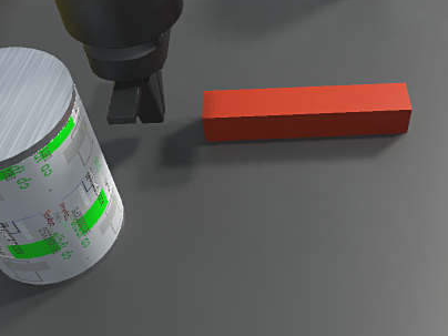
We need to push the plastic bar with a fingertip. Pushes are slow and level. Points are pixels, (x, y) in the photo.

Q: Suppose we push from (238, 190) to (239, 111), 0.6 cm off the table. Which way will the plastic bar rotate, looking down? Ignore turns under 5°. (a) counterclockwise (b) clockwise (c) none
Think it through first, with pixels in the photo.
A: In the photo, it goes mostly up.
The center of mass is at (306, 112). Projected to the push's height, it's at (306, 118).
The push's line passes left of the center of mass.
Pushing up, left of the center of mass, turns it clockwise.
Answer: b
